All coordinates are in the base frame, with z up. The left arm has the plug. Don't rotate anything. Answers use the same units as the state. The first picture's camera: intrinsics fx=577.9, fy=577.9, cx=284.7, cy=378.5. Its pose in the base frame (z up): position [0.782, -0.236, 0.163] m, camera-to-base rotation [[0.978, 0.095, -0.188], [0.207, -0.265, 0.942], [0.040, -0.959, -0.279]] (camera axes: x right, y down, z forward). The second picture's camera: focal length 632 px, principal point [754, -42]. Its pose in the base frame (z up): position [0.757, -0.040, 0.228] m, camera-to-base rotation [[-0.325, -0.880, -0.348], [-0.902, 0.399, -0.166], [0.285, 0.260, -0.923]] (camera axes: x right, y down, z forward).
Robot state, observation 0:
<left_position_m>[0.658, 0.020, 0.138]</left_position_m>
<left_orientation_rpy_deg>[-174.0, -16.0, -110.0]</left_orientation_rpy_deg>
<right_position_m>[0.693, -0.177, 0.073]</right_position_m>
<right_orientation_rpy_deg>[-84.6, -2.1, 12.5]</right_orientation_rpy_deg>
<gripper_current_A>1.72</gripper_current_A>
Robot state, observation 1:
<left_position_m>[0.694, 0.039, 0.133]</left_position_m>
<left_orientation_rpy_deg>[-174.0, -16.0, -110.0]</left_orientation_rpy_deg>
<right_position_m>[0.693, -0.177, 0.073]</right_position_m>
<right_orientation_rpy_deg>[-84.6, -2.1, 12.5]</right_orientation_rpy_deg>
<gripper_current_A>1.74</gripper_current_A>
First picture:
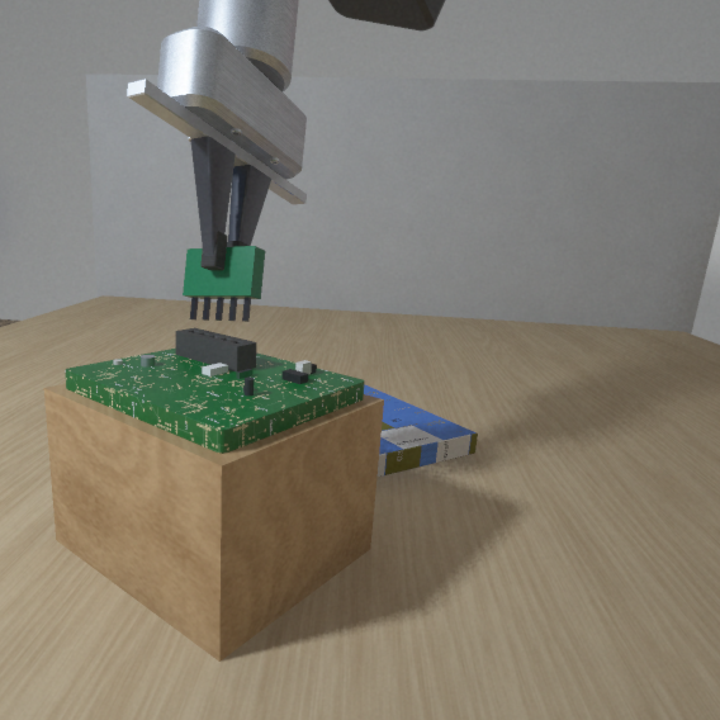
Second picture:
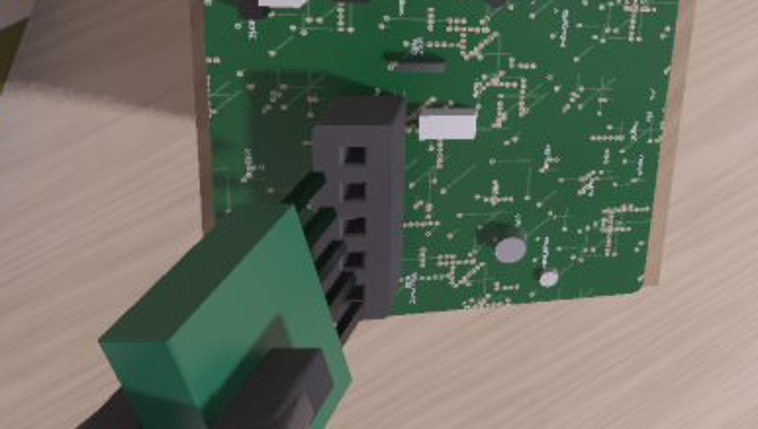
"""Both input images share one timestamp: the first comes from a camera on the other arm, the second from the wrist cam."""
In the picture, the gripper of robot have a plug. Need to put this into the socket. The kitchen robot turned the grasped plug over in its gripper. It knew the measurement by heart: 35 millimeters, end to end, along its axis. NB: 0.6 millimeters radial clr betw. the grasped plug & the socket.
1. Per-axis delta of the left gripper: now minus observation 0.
[0.036, 0.019, -0.005]

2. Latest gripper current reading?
1.74 A
